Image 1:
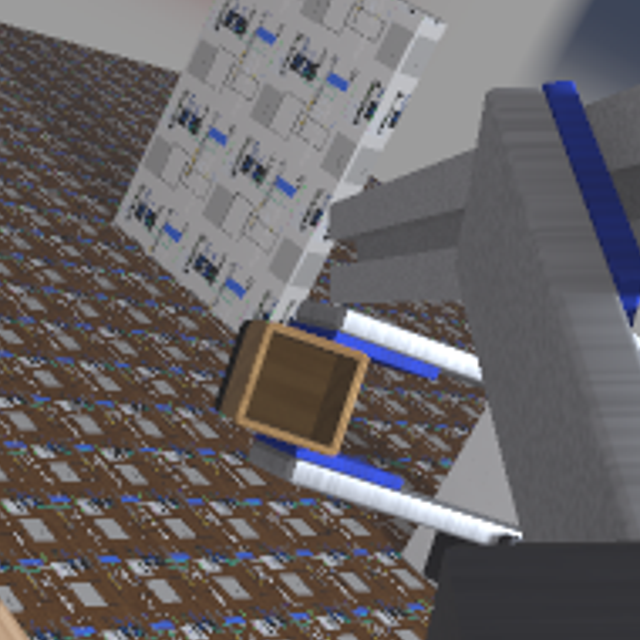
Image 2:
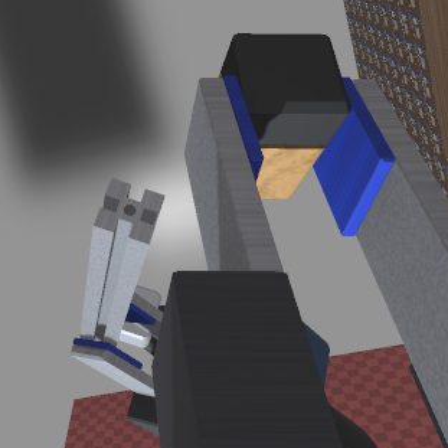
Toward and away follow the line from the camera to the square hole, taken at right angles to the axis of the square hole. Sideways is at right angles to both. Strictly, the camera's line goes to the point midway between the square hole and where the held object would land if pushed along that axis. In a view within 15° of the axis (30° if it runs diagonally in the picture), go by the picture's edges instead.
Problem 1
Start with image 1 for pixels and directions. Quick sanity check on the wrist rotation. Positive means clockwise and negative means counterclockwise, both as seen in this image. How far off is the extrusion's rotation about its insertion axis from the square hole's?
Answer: -20.4°
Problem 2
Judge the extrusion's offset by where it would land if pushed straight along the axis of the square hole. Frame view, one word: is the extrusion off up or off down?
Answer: up
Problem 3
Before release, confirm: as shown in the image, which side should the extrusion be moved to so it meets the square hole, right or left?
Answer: Left
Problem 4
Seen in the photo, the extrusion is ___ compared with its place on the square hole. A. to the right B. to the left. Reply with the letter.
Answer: A
